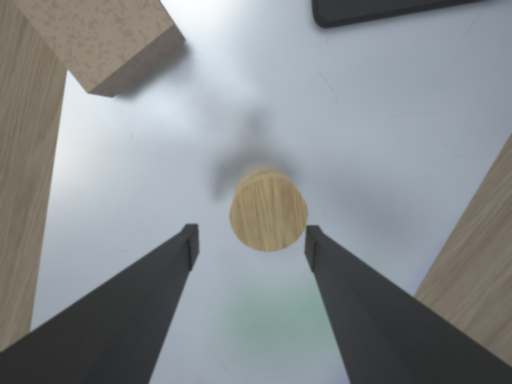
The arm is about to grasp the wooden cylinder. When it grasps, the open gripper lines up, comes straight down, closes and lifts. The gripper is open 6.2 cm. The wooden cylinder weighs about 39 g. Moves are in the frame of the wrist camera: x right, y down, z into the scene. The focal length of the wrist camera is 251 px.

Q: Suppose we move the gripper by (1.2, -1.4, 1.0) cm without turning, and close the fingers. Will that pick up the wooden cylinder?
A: No
